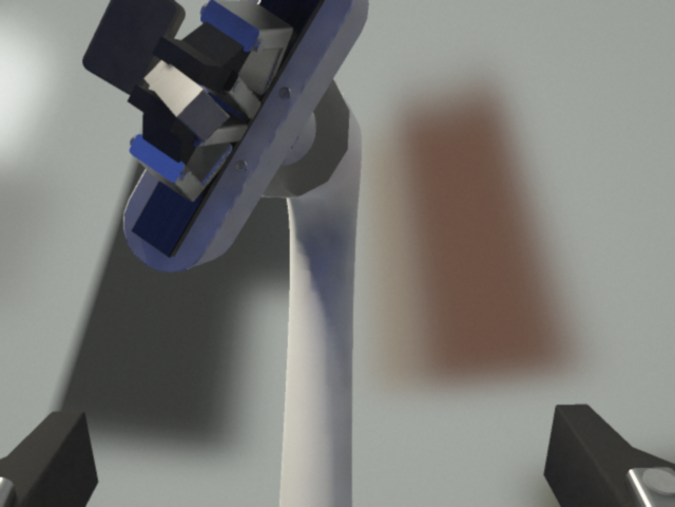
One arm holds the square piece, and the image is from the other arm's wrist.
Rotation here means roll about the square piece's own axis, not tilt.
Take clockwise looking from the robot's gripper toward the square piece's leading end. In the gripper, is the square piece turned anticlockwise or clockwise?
Anticlockwise
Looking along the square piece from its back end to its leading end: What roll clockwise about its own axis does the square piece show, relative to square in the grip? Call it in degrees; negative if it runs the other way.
-15.2
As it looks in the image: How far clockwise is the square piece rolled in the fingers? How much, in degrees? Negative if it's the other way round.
+15.2
